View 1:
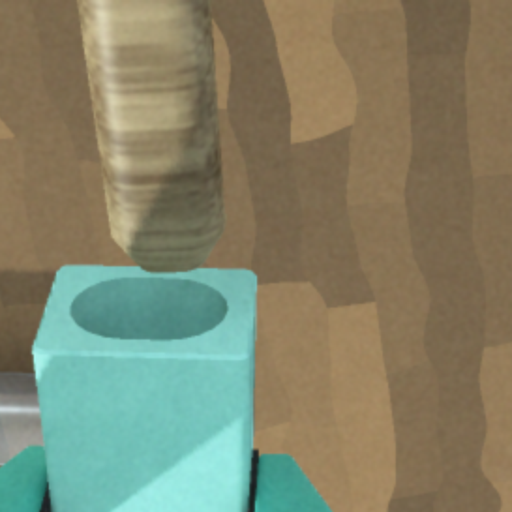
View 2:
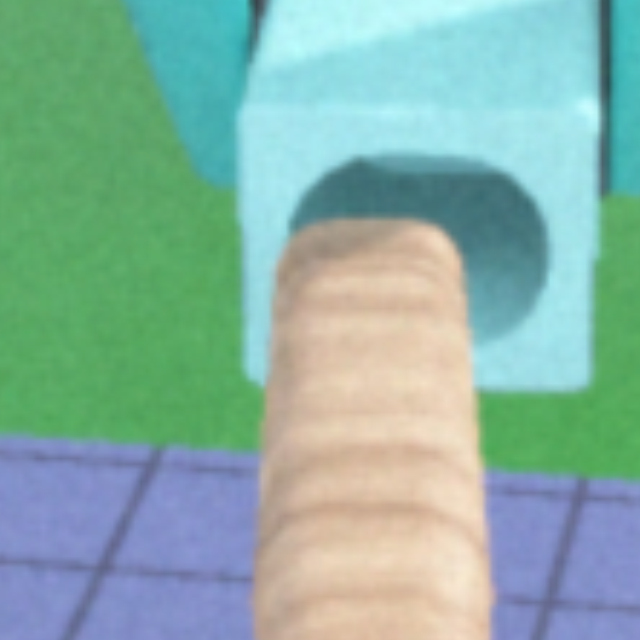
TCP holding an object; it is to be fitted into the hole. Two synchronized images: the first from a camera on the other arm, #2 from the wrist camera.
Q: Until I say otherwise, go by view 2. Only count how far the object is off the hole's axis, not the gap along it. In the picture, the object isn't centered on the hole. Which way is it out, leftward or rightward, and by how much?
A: Leftward, 3.1 mm
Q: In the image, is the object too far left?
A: Yes
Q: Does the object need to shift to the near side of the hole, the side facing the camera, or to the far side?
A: far
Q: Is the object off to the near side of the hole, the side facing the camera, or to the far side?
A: near
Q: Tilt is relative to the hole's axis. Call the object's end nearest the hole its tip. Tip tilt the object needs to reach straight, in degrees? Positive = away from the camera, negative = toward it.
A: -6°
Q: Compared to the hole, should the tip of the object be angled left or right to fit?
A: Right.
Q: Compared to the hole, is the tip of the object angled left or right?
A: Left.
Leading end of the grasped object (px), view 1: (171, 259)
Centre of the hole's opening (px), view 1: (148, 307)
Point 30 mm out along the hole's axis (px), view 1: (136, 32)
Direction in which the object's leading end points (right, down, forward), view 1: [0.07, 0.68, 0.73]
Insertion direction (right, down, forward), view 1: [0.01, 0.75, 0.66]
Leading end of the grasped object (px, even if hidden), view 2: (368, 265)
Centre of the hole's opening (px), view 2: (418, 254)
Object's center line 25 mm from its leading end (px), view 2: (369, 380)
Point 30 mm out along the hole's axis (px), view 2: (396, 433)
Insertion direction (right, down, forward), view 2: [0.03, -0.56, 0.83]
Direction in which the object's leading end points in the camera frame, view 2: [-0.03, -0.49, 0.87]
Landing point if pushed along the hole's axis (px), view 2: (374, 227)
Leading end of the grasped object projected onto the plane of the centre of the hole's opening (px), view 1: (173, 316)
